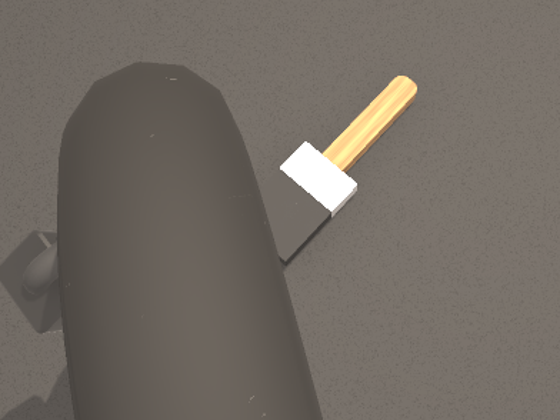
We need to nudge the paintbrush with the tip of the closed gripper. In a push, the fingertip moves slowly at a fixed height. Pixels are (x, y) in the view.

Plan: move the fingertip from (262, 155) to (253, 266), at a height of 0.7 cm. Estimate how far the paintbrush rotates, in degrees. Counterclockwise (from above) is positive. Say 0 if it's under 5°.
20
